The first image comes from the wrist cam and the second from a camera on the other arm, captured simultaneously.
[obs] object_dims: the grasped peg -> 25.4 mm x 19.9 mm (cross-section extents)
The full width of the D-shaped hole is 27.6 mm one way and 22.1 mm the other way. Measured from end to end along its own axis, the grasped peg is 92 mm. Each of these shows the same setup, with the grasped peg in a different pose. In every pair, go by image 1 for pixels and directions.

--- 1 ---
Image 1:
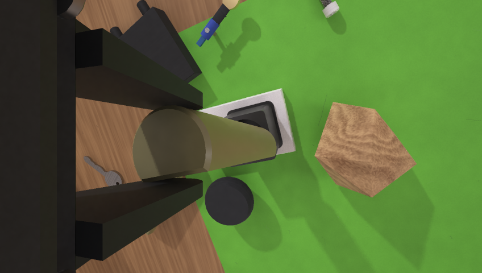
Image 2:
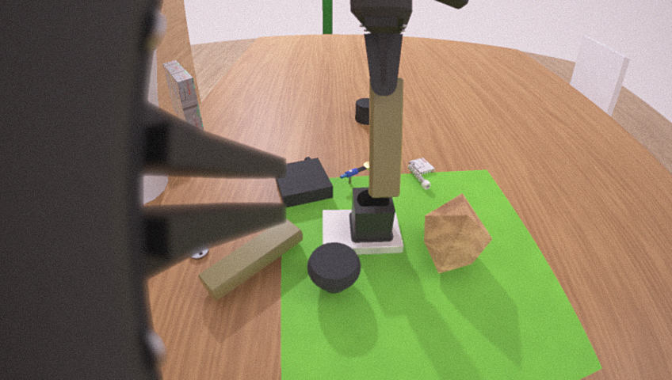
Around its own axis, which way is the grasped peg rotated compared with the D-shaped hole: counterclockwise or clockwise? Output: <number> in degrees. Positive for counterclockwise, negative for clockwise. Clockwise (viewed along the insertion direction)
0
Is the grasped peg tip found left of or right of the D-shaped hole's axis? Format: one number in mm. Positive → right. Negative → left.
8.7
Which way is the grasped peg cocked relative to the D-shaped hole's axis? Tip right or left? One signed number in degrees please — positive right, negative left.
5
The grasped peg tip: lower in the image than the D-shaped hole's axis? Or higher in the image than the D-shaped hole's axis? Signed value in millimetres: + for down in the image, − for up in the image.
1.8
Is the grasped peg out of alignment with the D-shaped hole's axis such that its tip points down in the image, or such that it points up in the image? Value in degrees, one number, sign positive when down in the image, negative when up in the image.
16
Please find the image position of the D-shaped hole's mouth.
(245, 140)
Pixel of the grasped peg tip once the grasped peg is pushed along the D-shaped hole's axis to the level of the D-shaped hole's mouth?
(258, 143)

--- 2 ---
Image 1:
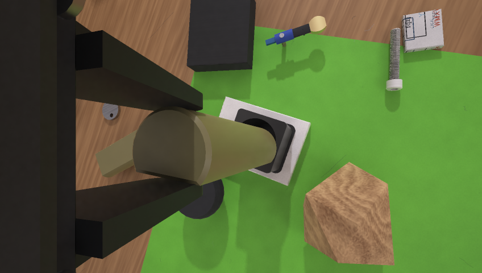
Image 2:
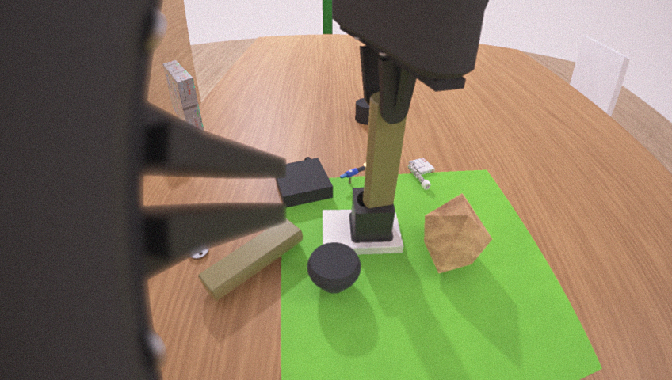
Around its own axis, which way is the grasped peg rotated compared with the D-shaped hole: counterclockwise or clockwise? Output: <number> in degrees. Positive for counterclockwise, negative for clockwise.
11
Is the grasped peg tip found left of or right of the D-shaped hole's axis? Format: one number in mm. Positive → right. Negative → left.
2.0
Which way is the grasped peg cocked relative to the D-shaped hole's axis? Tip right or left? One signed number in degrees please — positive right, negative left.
1
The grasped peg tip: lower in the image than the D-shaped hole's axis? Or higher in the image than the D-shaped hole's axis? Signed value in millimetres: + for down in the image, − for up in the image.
5.0
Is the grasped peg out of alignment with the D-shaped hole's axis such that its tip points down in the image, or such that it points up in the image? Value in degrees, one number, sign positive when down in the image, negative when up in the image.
-2
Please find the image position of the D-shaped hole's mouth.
(253, 140)
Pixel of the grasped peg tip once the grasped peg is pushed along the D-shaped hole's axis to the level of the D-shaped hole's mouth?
(257, 148)

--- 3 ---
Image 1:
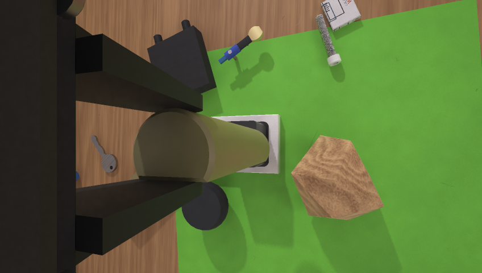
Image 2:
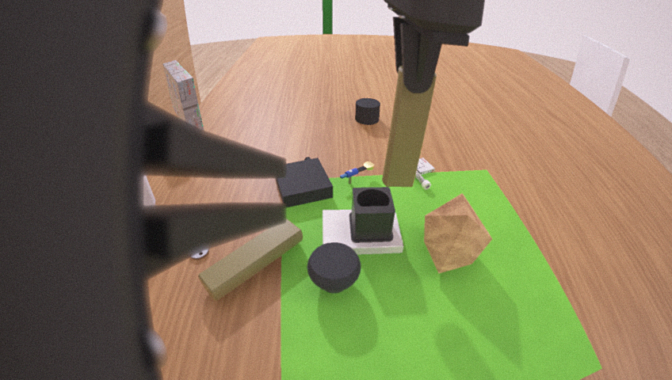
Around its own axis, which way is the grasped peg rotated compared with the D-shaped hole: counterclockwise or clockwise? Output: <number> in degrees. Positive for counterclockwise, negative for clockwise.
0
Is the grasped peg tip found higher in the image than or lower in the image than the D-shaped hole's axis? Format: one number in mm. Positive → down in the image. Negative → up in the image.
3.6
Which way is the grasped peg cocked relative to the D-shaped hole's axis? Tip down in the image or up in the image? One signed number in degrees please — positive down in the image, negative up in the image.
0
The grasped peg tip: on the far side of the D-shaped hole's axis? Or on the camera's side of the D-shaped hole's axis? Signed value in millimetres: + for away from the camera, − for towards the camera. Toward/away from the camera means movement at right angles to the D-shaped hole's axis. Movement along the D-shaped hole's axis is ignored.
-17.5
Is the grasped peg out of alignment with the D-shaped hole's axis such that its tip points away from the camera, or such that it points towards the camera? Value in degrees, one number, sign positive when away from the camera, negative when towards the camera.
3
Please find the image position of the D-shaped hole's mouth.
(234, 144)
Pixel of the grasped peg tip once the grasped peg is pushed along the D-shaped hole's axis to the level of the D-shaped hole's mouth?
(257, 148)
